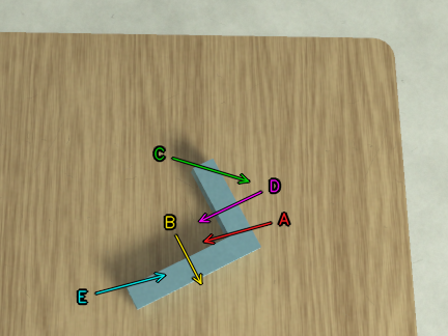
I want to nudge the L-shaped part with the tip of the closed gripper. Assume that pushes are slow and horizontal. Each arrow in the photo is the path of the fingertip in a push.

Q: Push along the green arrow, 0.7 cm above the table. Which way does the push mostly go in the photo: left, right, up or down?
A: right

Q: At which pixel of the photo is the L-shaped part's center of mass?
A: [203, 242]

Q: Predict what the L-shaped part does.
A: It slides, and turns clockwise by about 35° (seen from above).
